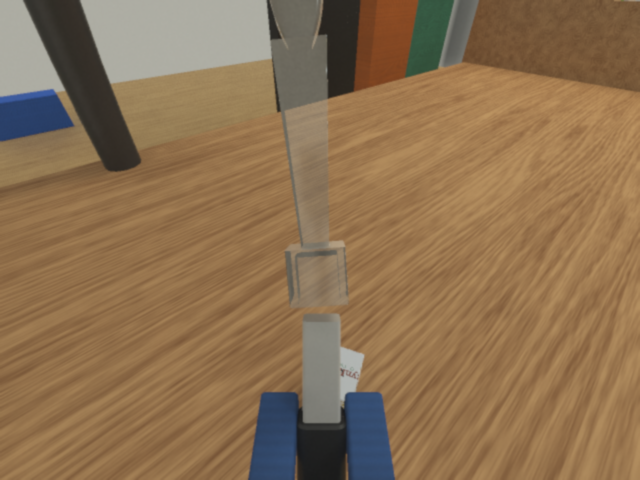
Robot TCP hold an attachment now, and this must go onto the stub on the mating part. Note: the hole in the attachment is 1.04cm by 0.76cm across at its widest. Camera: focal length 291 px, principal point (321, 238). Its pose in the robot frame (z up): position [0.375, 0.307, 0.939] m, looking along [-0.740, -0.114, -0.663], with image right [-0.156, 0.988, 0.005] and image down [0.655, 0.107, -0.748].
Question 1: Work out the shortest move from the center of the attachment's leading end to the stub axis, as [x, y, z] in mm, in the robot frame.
[-1.2, 0.2, -0.9]
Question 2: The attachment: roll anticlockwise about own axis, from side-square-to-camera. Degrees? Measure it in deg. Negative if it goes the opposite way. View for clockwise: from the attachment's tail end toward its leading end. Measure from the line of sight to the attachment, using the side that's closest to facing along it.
-3.1
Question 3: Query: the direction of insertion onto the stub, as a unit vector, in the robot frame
[0.63, 0.10, -0.77]
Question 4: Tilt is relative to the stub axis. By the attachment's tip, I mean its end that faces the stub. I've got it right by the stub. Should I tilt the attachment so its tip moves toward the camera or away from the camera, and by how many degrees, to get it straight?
Tip toward the camera, 4.7°
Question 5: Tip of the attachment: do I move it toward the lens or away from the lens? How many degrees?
Toward the lens, 4.7°
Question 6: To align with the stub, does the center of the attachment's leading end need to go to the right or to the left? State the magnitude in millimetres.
0 mm
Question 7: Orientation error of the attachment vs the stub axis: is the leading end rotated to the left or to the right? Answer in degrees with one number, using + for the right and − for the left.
4.3
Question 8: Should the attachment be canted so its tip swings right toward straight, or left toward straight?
Left
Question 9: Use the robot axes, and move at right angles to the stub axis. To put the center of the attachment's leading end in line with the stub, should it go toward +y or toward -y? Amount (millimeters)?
0 mm
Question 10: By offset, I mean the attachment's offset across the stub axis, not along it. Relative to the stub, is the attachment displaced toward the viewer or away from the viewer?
Toward the viewer
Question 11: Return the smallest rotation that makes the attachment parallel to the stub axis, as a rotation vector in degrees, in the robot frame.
[-3, -5, -3]
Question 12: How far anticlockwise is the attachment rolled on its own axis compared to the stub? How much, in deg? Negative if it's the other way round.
-1.5
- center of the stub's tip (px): (321, 317)
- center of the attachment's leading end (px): (319, 299)
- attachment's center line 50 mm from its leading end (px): (303, 93)
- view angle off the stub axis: 72.6°
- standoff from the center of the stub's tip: 5 mm
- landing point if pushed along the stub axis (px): (319, 319)
